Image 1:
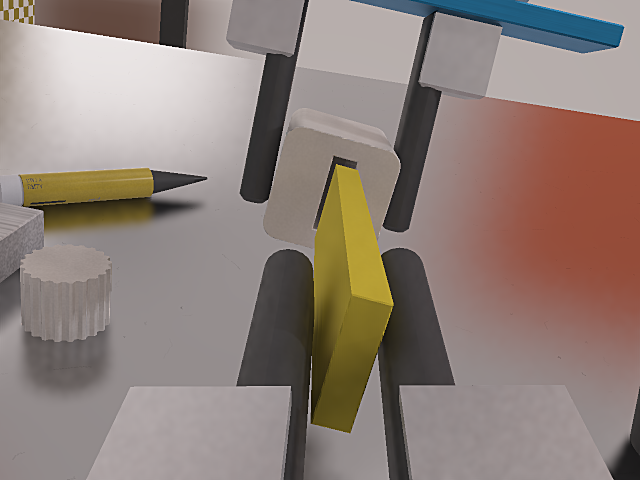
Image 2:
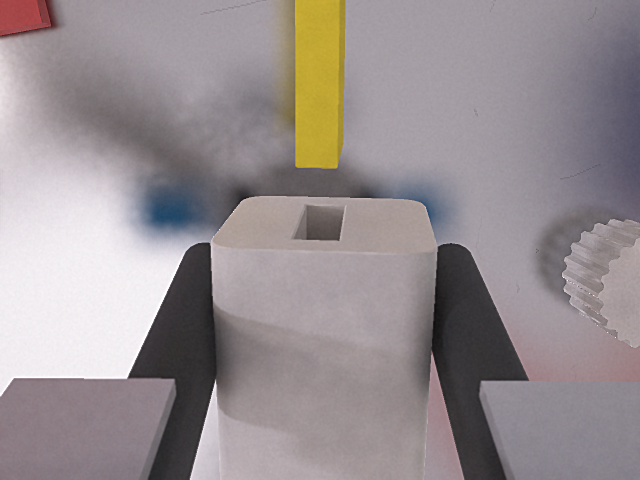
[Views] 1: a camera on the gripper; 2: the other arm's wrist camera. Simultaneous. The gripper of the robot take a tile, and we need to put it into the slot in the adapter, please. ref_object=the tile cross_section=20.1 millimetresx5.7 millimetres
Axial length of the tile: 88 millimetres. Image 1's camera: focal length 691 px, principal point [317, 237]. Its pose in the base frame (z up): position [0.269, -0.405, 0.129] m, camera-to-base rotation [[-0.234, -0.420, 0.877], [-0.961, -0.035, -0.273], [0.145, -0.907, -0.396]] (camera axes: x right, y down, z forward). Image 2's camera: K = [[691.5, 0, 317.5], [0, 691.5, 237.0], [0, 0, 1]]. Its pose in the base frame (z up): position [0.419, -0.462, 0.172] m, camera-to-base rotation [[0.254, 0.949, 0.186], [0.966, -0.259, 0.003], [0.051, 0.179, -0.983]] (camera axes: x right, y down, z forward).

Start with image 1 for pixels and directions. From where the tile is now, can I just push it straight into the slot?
Yes. It's lined up and straight, so push it straight in.

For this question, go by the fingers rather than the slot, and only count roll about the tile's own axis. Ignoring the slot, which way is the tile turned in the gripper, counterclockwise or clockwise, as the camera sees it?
It's turned clockwise in the gripper.

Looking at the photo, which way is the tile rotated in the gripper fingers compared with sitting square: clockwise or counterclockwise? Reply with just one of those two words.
clockwise

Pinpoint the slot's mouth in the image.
[334, 196]

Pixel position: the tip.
[336, 204]

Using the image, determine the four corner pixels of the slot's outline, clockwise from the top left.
[333, 155], [357, 162], [335, 235], [312, 228]

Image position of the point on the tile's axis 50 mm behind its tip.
[342, 270]

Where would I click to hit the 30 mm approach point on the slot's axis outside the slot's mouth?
[337, 227]

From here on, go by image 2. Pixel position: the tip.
[321, 155]

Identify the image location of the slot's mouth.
[321, 220]

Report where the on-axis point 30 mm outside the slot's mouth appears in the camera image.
[322, 18]

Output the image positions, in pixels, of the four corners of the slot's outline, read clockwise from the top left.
[306, 203], [344, 204], [339, 240], [292, 238]

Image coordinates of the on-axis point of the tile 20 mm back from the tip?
[322, 17]

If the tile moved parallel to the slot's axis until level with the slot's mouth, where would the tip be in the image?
[321, 221]

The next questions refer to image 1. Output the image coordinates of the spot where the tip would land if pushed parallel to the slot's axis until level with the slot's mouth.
[335, 194]
